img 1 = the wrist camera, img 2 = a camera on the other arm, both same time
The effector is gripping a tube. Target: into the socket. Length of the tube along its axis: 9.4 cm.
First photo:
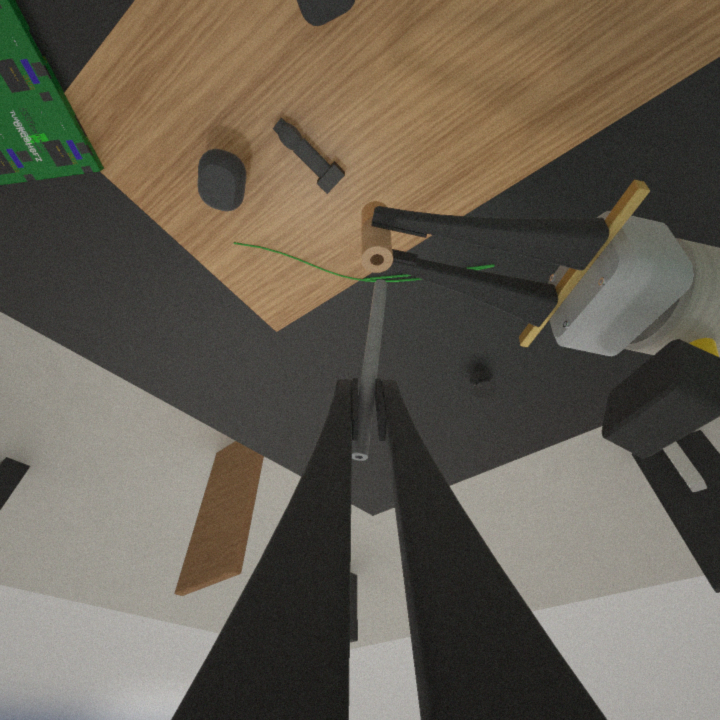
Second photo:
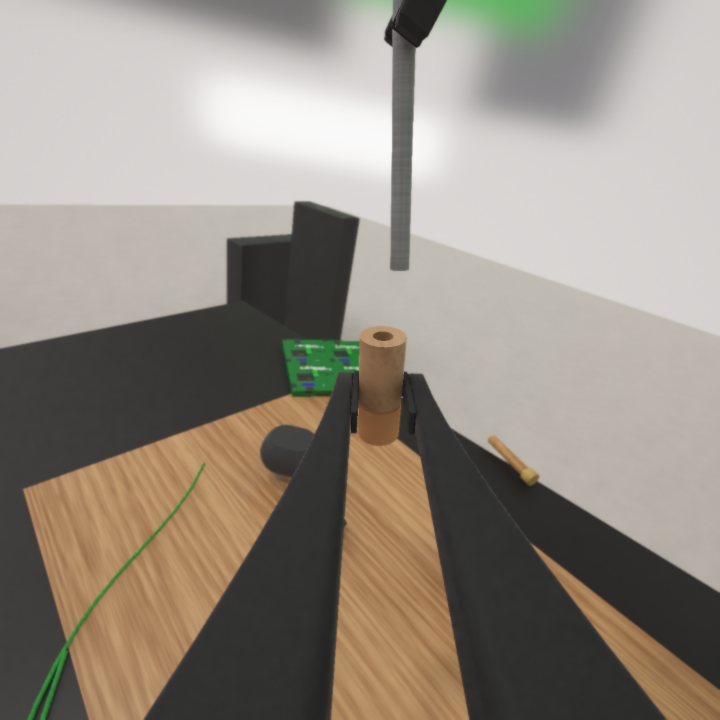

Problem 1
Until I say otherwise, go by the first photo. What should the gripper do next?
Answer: Swing the tube's rear end 7° right, pivoting on its leading end. Shift the tube 1.5 mm left and 4.2 mm to the far side. Then guide it straight in.
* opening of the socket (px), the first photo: (377, 259)
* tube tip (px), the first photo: (380, 284)
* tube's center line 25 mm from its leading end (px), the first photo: (376, 320)
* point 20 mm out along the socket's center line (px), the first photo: (378, 283)
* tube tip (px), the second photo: (399, 269)
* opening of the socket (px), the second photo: (383, 336)
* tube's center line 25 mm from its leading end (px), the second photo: (401, 189)
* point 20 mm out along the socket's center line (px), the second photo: (385, 284)
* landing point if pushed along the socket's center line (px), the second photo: (395, 336)
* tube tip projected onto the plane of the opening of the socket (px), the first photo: (379, 253)
